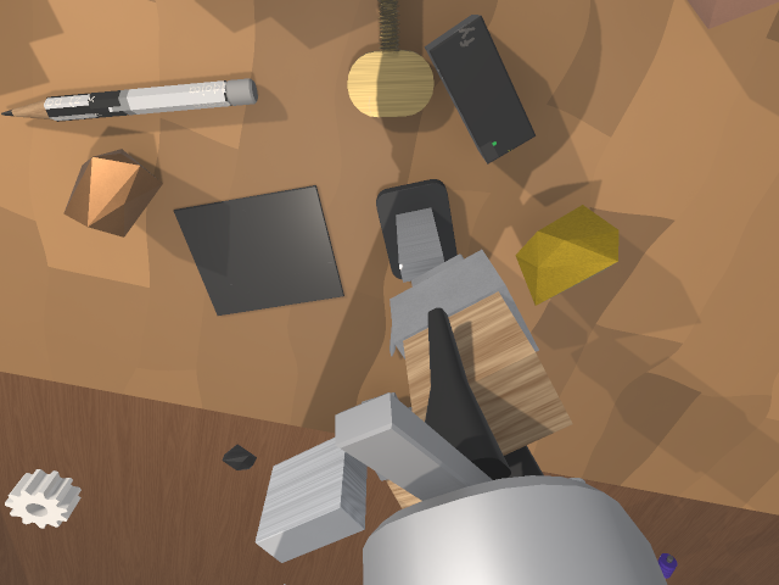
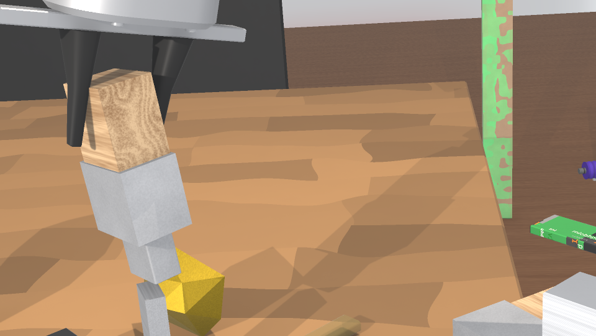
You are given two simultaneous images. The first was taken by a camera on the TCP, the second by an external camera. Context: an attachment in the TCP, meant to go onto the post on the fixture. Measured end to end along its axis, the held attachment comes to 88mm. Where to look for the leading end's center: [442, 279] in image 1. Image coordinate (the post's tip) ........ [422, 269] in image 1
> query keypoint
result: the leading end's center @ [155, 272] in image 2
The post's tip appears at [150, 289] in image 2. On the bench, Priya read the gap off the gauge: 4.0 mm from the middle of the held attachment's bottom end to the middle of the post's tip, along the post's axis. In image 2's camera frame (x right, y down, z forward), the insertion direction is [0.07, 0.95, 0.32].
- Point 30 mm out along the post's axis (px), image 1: [428, 307]
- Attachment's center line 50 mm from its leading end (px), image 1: [465, 340]
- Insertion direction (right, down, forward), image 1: [-0.01, -0.50, 0.86]
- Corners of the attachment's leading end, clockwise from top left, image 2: [130, 273], [156, 261], [182, 272], [155, 285]
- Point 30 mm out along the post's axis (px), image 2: [141, 225]
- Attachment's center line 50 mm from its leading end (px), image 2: [128, 166]
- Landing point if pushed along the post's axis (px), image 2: [157, 281]
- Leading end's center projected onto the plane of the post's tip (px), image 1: [441, 275]

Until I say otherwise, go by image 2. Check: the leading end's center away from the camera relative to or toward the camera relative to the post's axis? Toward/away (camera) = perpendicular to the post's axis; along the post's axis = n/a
Away

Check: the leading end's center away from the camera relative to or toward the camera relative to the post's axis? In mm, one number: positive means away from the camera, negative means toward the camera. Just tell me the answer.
8

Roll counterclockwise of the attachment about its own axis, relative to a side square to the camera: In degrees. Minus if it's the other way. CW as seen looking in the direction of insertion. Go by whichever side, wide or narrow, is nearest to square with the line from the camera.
24

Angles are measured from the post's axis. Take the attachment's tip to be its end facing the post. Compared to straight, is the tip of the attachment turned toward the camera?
Yes

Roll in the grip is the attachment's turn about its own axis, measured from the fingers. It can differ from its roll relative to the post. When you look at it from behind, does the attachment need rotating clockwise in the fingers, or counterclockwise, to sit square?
counterclockwise

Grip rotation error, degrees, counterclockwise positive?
-5°

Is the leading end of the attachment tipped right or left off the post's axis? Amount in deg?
Right, 6°

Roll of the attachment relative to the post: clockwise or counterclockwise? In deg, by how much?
Counterclockwise, 18°

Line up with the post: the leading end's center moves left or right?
Left

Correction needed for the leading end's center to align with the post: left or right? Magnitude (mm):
Left, 3 mm

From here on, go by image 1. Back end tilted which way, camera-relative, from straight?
Toward the camera.

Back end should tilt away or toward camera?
away
